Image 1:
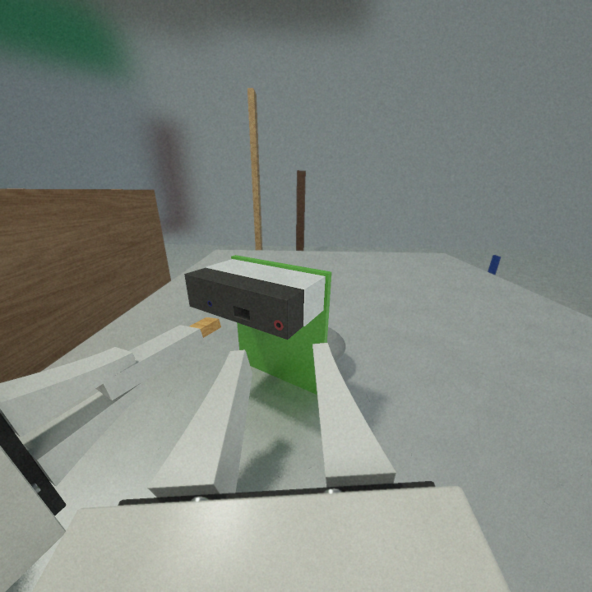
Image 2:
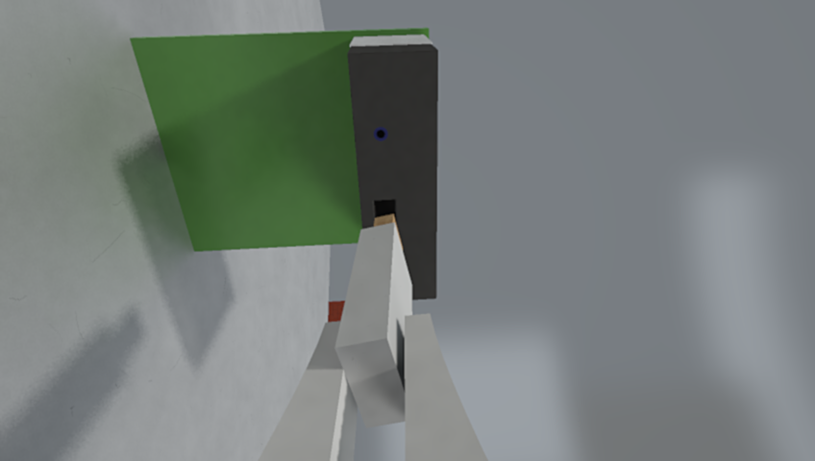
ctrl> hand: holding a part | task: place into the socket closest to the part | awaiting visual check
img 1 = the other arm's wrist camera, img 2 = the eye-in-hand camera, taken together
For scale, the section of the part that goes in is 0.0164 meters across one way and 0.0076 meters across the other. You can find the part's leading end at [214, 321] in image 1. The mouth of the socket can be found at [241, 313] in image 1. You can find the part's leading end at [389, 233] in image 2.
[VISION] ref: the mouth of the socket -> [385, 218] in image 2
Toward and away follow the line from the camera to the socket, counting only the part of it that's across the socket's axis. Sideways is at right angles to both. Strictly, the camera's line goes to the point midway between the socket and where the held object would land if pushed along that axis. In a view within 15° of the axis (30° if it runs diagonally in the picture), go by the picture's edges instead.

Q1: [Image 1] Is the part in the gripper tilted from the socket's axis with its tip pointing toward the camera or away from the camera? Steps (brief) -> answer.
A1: If it were straight, the part would be seen about 56° from end-on
It's seen about 60° from end-on
Its tail end leans 60 - 56 = 4° away from the camera, so its tip points toward the camera
So: Toward

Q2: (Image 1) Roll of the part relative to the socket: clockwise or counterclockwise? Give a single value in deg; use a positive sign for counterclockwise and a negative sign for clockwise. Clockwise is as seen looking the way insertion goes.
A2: +12

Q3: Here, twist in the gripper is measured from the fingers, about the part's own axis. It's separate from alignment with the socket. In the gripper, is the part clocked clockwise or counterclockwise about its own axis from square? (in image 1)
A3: Counterclockwise

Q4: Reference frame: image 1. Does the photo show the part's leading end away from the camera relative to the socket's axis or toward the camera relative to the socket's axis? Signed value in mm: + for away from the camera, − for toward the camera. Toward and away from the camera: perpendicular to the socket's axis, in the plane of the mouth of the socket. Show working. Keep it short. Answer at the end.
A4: Image 1: tip at [214, 321], socket at [241, 313]
Image 2: tip at [389, 233], socket at [385, 218]
Let g be the gap along the axis, d the offset away from image 1's camera, and s the offset downward in image 1
s ≈ -4.7 mm
In image 1 it looks 22.3 mm out along the axis: 0.76 g + 0.65 d + 0.01 s = 22.3
In image 2 it looks 6.1 mm out along the axis: 0.45 g - 0.73 d + 0.52 s = 6.1
Solving: g = 25.8 mm, d = 4.2 mm
So: +4.2

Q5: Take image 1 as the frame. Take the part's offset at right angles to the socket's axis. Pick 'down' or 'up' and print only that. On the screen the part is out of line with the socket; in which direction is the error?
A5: up

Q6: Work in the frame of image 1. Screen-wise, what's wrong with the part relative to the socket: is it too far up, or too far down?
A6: It's too far up on the screen.
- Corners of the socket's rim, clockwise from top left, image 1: [233, 306], [248, 310], [249, 321], [233, 315]
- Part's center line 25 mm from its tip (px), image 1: [187, 336]
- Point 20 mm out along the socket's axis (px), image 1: [224, 322]
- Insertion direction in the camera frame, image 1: [0.51, -0.32, 0.79]
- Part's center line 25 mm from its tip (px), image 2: [386, 263]
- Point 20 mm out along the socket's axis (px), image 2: [386, 239]
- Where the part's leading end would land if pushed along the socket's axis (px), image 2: [388, 206]
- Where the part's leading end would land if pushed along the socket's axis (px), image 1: [235, 310]

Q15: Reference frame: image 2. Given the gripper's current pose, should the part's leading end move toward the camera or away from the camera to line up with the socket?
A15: Away
